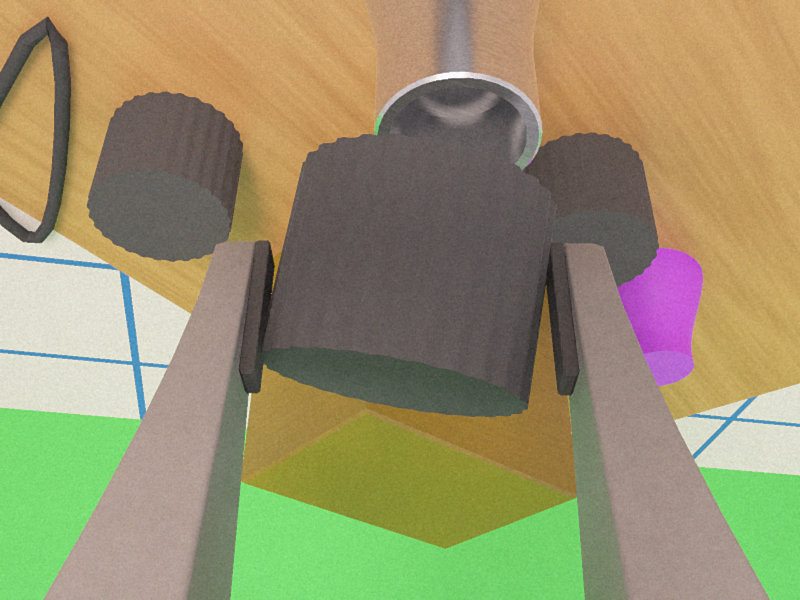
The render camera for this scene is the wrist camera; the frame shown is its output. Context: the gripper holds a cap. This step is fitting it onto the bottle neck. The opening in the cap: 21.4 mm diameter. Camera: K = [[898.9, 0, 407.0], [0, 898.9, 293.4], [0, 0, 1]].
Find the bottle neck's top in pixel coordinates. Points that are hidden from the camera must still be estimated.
[457, 140]
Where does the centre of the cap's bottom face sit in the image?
[428, 195]
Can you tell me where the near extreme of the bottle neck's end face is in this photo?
[457, 74]
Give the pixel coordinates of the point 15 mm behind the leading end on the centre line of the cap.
[402, 330]
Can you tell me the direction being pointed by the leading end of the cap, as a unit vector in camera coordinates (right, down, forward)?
[0.18, -0.94, 0.28]
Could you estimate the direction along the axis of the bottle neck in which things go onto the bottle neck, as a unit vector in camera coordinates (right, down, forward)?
[0.01, -0.81, 0.59]
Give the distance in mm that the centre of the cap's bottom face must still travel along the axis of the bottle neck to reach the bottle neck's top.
11.5 mm
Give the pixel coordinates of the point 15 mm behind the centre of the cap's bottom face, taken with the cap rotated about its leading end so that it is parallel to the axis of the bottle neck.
[429, 311]
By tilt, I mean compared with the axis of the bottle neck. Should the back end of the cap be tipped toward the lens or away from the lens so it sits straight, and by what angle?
Toward the lens, 19°
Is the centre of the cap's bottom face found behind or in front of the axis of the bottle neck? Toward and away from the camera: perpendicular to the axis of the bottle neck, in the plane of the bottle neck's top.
in front
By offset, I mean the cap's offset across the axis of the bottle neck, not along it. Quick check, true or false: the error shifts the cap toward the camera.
True
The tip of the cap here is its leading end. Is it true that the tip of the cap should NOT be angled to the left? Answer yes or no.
no
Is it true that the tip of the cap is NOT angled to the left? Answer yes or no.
yes
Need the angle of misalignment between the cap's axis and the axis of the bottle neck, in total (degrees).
22°
